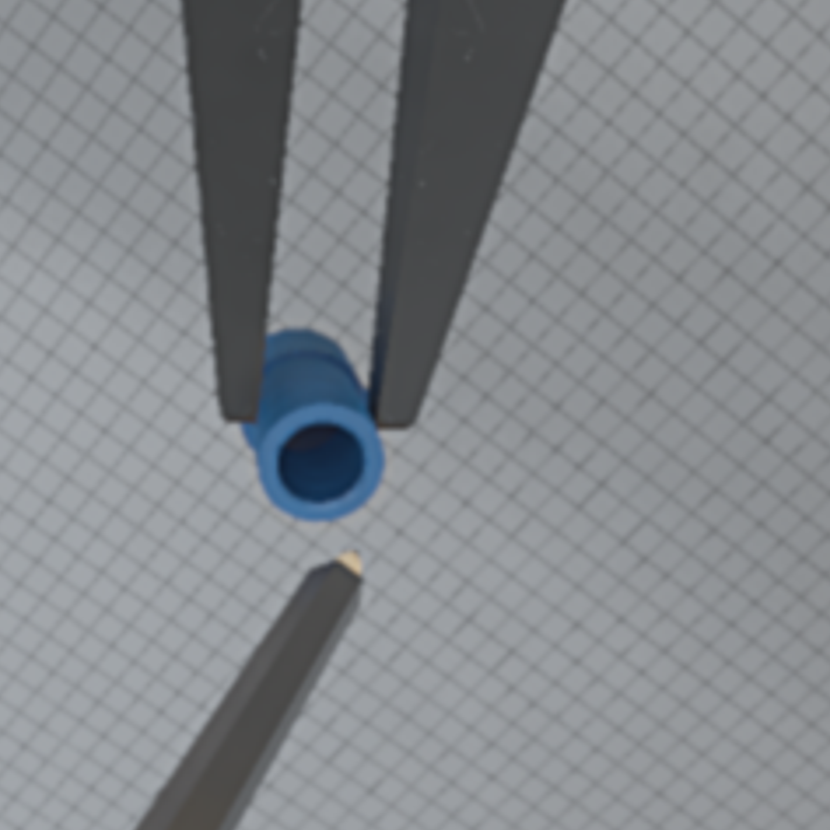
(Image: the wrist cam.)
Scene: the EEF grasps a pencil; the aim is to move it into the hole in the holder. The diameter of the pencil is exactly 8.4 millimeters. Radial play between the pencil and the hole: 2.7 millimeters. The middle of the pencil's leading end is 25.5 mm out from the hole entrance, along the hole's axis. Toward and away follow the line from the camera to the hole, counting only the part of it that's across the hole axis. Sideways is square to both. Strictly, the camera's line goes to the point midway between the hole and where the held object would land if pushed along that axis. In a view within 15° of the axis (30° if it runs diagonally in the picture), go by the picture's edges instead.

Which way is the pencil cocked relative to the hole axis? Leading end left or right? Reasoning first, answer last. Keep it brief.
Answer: Leading end at (355, 552)
50 mm back along its center line: (266, 699)
If it were straight, that would be at (412, 711)
The difference has a component of 134.5 px left
At about 9.09 px/mm, that's 134.5 / 9.09 = 14.8 mm
Its tail end leans asin(14.8 / 50) = 17° that way, so its leading end points right
So: right
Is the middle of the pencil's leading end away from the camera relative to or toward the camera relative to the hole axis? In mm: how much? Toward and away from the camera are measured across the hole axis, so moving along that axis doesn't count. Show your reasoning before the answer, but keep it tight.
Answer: Leading end at (355, 552), hole at (320, 464)
Gap along the axis ≈ 25.5 mm
Pushed straight in, it lands at (335, 496)
Its miss has a component of 34.7 px away from the camera
Scale that way ≈ 5.85 px/mm
Offset = 34.7 / 5.85 = 5.9 mm
So: away, 5.9 mm
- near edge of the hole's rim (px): (307, 425)
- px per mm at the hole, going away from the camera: 5.9
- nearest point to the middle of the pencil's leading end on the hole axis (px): (339, 517)
